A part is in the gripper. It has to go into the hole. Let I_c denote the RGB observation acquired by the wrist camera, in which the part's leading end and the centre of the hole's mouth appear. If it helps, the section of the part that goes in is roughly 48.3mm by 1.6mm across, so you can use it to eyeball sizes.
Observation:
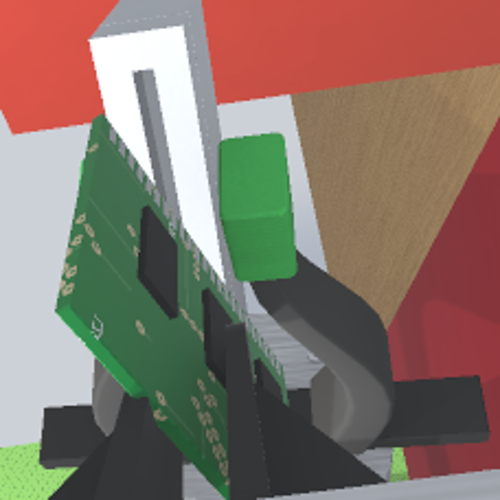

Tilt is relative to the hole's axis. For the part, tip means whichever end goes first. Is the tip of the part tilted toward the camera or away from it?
toward

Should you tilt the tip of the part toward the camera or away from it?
away

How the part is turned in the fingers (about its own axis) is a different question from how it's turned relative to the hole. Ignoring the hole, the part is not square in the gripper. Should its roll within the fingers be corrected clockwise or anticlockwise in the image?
Clockwise

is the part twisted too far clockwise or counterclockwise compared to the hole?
counterclockwise

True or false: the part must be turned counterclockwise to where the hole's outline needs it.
False

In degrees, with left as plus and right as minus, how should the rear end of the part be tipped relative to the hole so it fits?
+7°

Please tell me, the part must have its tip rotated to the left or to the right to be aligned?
To the right.

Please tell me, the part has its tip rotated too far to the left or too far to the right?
Too far to the left.

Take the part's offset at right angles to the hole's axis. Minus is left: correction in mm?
-3.4 mm
